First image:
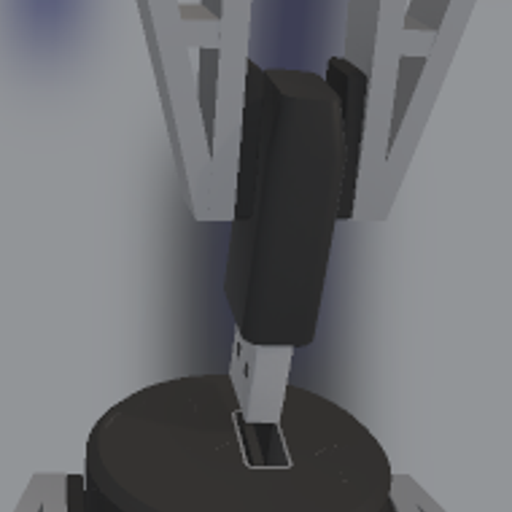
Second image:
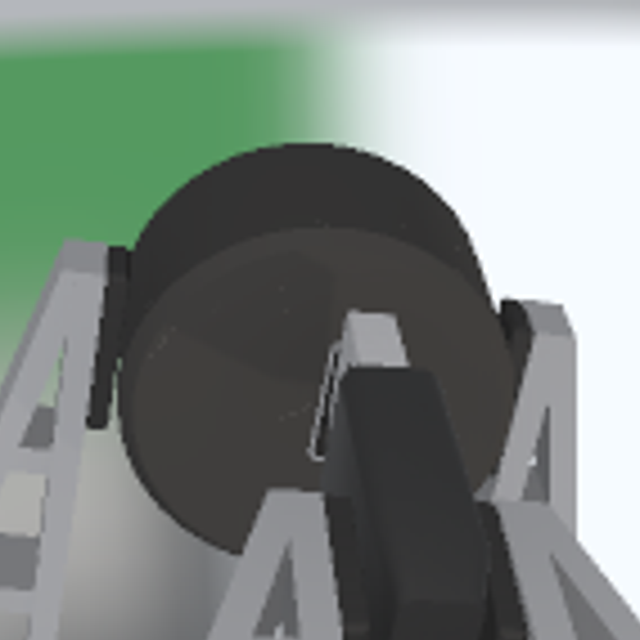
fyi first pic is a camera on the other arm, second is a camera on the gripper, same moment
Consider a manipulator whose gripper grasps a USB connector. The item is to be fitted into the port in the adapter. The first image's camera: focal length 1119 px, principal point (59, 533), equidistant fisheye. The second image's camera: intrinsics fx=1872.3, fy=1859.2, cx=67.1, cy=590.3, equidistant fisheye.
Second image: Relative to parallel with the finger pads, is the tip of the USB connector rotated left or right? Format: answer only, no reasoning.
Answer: Left
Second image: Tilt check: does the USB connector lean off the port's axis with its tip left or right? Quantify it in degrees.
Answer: 1° left
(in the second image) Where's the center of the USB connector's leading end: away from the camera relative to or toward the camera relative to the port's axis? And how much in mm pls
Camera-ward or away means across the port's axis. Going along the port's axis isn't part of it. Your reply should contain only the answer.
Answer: 5 mm toward
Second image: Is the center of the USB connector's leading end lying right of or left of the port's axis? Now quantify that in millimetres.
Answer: 2 mm right
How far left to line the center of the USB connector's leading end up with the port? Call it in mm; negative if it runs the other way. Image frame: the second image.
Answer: 2
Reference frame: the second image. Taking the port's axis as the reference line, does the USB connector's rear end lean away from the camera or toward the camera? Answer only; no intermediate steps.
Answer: Away
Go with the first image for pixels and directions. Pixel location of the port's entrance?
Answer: (261, 438)
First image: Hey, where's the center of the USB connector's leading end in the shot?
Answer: (253, 398)
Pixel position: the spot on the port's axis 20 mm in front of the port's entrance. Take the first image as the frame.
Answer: (277, 295)
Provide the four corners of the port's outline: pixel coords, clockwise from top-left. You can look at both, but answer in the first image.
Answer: (234, 412), (272, 412), (289, 466), (248, 466)
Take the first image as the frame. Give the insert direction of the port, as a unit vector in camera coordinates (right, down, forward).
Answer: [0.00, 0.79, 0.61]
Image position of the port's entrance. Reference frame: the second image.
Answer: (350, 404)
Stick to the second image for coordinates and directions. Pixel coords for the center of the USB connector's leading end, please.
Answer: (360, 366)
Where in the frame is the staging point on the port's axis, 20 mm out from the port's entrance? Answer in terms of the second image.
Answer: (370, 521)
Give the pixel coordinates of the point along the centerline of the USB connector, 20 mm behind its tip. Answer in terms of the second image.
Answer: (390, 490)
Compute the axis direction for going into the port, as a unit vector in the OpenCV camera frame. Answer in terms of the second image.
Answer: [0.04, -0.59, 0.80]
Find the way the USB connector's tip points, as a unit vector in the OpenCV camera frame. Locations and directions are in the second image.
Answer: [0.00, -0.62, 0.78]
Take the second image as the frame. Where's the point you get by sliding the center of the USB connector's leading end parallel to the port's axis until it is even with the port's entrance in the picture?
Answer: (358, 353)
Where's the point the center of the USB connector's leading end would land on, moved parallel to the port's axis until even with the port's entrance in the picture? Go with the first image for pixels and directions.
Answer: (251, 415)
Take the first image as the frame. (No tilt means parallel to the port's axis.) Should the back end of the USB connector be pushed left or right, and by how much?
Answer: Left, 3°
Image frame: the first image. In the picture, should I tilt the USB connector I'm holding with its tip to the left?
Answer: No
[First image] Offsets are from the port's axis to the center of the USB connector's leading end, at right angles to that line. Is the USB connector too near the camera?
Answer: No
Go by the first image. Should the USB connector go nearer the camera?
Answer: Yes
